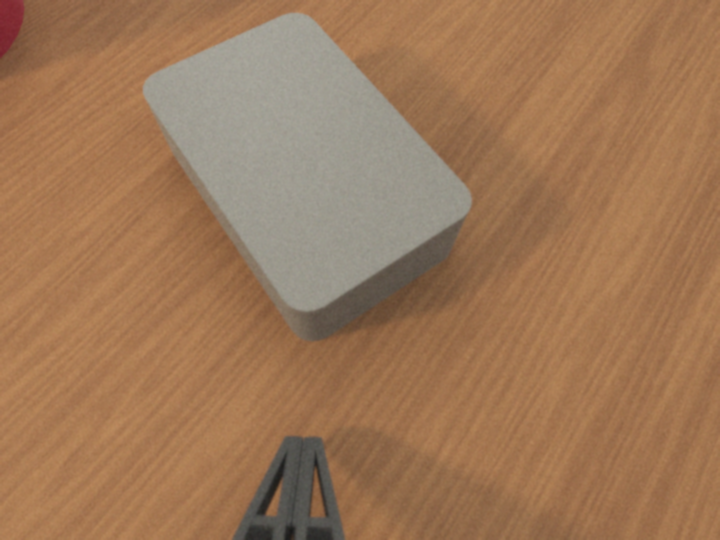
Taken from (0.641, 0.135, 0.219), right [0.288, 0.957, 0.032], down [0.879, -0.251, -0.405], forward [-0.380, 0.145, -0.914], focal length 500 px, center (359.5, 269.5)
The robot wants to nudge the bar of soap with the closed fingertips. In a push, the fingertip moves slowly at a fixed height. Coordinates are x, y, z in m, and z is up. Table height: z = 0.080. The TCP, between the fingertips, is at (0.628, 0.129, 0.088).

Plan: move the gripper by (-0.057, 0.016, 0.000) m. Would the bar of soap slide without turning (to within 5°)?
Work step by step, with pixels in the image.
The push goes from (303, 444) to (307, 233).
In the image, it goes mostly up.
The center of mass is at (303, 168). Projected to the push's height, it's at (304, 177).
The push's line passes through the center of mass.
Pushing up, through the center of mass, slides it with almost no turn.
Answer: Yes.
